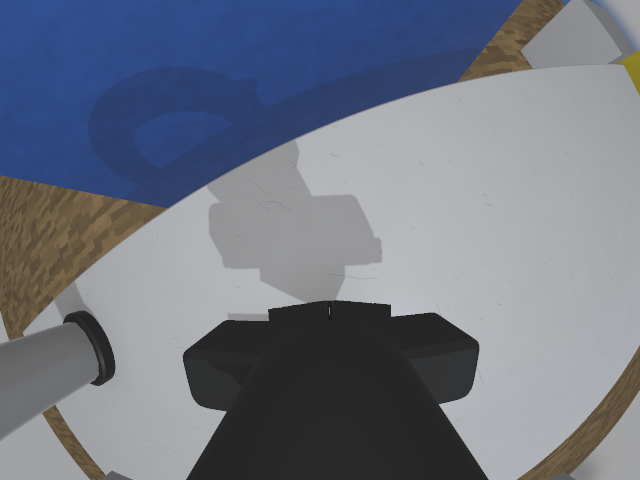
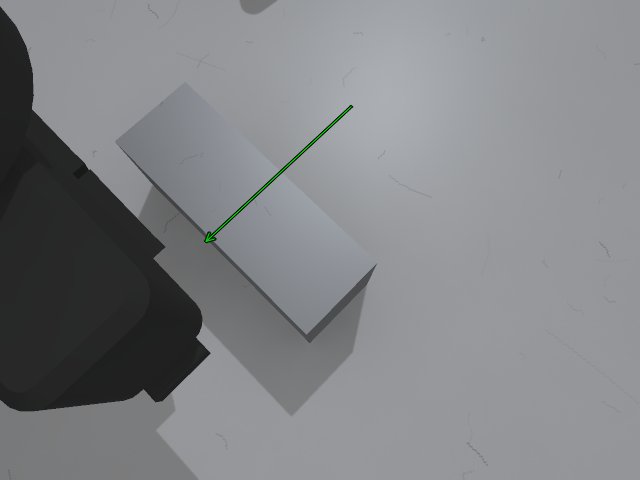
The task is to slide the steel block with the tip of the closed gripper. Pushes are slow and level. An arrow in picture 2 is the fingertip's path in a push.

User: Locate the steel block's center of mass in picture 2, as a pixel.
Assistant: (250, 218)
